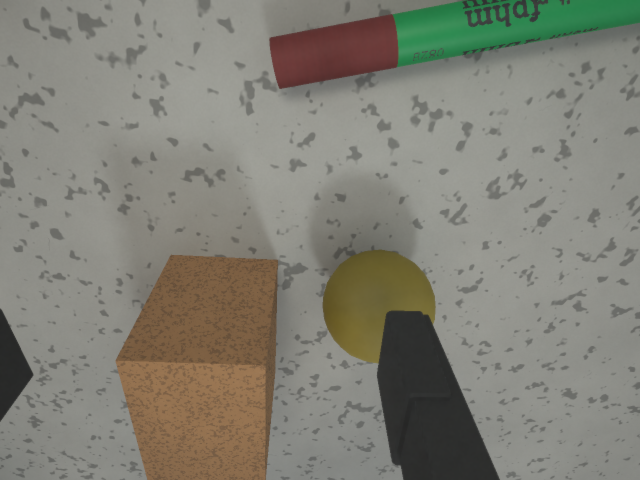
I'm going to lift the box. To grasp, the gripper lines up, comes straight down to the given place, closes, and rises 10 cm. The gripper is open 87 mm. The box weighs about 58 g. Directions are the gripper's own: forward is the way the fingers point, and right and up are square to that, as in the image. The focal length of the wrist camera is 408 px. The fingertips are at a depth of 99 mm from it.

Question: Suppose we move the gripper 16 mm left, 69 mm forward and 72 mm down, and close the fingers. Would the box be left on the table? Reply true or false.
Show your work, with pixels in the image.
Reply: Open fingertips: (127, 344) and (311, 345)
Their height above the table: 15 mm
Way in: clear.
The fingers overlap it by 47 mm from their tips.
Width at the pads: 49 mm
Once gripped, the pads press on it head-on.
Weight: about 58 g
Center of mass: (216, 367), 3 mm horizontally from the middle of where it's gripped
The pads can hold that.
Answer: false

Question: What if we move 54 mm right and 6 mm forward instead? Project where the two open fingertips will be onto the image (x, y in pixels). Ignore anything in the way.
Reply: (249, 327) and (580, 329)
